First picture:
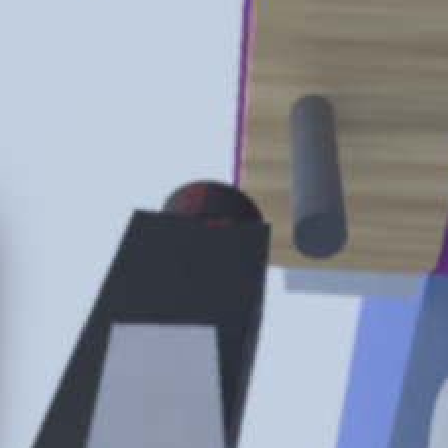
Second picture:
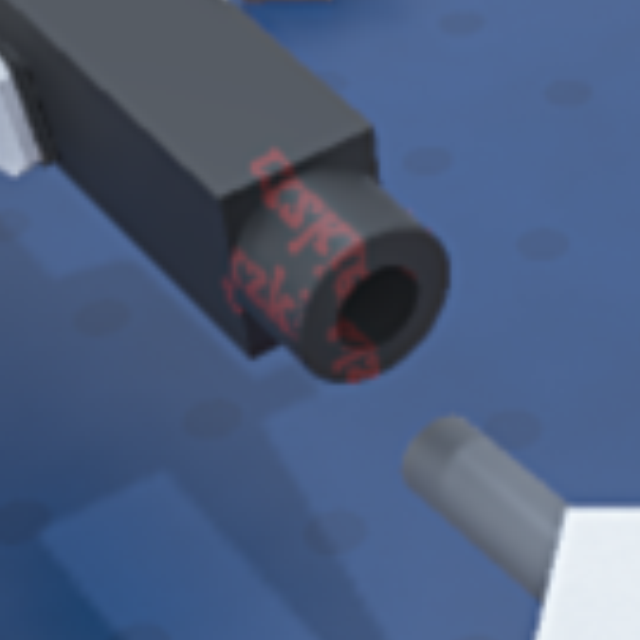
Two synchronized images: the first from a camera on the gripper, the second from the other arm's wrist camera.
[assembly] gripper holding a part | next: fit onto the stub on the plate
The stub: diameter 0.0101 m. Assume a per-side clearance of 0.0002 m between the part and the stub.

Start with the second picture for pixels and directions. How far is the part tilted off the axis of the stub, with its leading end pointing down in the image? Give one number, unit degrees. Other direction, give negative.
+3

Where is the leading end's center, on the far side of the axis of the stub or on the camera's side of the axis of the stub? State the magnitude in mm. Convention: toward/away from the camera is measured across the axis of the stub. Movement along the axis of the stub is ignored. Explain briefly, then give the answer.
The second picture: leading end at [377, 308], stub at [438, 454]
The first picture: leading end at [211, 228], stub at [320, 235]
Let g be the gap along the axis, d the offset away from the second picture's camera, and s the offset downward in the second picture
s ≈ -8.0 mm
In the second picture it looks 14.3 mm out along the axis: 0.78 g - 0.63 d - 0.02 s = 14.3
In the first picture it looks -3.2 mm out along the axis: 0.52 g + 0.55 d - 0.65 s = -3.2
Solving: g = 3.3 mm, d = -18.4 mm
Answer: Camera's side, 18.4 mm

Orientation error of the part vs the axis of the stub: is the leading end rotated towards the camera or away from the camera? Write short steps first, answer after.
Leading end at [377, 308]
50 mm back along its center line: [115, 64]
If it were straight, that would be at [125, 104]
The difference has a component of 34.8 px towards the camera
At about 7.77 px/mm, that's 34.8 / 7.77 = 4.5 mm
Its tail end leans asin(4.5 / 50) = 5° that way, so its leading end points away from the camera
Answer: Away

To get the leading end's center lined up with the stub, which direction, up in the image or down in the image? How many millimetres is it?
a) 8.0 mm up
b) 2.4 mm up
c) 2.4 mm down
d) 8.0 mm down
d
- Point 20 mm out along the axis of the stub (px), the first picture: [325, 299]
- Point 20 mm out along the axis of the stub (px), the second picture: [335, 367]
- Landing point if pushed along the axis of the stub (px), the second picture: [397, 324]
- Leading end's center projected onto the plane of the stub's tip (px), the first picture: [212, 218]
